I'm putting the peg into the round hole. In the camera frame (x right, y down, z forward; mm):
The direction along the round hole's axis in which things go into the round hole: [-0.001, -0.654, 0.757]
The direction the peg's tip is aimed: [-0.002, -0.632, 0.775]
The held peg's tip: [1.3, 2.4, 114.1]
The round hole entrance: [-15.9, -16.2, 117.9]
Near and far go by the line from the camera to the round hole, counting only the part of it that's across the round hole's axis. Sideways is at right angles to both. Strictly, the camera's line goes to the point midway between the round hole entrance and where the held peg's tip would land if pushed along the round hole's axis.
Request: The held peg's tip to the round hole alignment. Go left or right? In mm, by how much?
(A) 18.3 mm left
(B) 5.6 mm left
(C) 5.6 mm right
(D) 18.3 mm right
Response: A
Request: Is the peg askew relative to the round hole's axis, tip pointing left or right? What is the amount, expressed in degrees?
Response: 0 deg
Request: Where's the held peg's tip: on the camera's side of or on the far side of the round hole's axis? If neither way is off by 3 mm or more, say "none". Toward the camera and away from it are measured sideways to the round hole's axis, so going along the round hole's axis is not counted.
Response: far side
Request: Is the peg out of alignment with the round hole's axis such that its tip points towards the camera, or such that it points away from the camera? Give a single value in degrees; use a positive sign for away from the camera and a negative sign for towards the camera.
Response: 2
